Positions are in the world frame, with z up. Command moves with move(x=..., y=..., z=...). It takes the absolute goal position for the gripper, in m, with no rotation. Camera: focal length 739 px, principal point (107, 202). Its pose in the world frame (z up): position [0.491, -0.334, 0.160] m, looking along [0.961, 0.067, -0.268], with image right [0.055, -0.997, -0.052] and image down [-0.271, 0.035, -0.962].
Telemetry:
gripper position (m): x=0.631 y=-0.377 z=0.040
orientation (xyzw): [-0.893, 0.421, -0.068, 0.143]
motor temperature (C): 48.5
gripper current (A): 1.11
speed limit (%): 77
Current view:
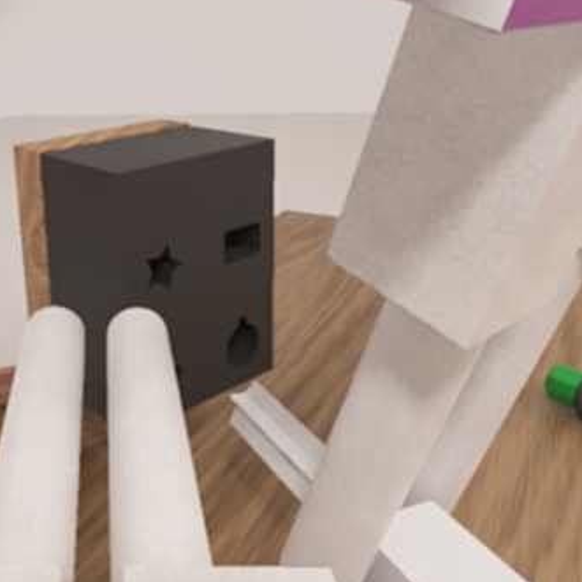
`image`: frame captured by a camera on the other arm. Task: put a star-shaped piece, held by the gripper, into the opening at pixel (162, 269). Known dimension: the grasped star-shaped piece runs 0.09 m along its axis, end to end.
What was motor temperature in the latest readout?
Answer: 48.5 C
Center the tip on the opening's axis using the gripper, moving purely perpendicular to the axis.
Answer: move(x=0.625, y=-0.369, z=0.078)
